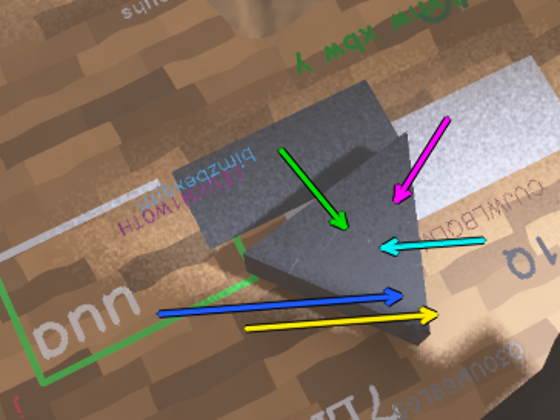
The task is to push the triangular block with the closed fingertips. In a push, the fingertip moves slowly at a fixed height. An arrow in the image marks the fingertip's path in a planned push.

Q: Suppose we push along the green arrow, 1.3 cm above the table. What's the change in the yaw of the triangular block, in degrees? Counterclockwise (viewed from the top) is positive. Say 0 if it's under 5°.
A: 0
